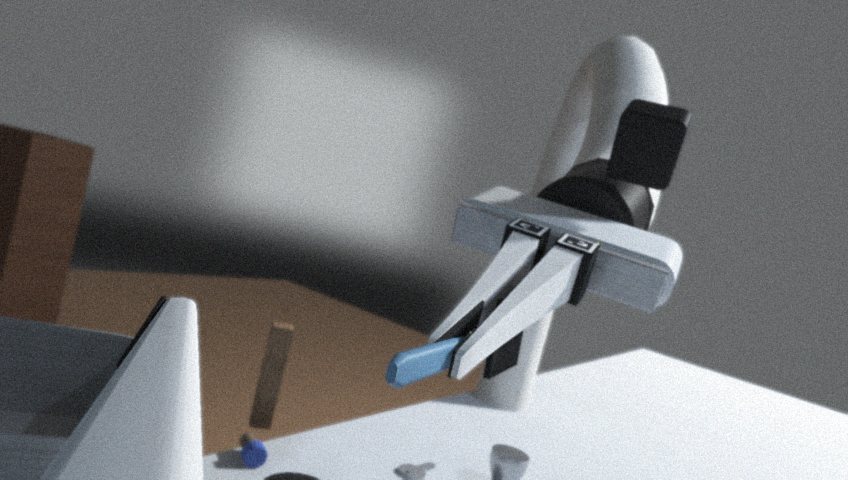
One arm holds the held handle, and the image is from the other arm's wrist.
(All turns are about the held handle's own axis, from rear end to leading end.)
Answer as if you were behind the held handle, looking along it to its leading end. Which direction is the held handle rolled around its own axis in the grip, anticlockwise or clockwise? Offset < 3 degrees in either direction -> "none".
clockwise

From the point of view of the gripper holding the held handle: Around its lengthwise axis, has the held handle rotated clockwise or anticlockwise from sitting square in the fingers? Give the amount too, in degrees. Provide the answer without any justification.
9 degrees clockwise

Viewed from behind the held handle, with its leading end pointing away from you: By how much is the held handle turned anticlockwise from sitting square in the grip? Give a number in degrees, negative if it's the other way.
-9
